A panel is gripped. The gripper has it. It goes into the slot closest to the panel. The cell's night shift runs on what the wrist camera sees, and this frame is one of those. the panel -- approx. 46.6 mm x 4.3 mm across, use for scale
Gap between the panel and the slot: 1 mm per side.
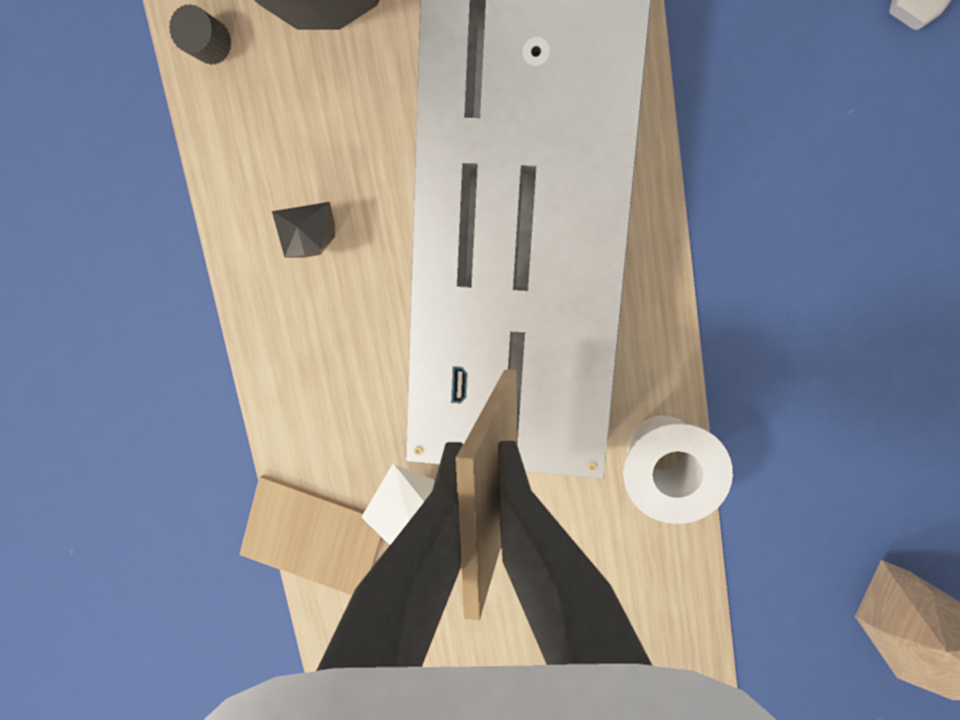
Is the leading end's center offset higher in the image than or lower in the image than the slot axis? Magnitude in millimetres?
7.4 mm lower
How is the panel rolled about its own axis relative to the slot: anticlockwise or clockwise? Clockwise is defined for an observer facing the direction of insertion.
Anticlockwise
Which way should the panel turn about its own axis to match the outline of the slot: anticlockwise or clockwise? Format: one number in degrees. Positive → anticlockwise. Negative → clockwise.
-4
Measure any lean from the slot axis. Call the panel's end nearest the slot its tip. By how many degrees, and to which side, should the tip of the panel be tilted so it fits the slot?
6° to the left
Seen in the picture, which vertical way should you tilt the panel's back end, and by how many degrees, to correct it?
Up, 7°
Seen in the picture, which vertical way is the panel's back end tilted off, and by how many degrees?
Down, 7°
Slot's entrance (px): (513,389)
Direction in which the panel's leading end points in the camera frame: [0.21, -0.29, 0.94]
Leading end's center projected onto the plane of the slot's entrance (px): (516,406)
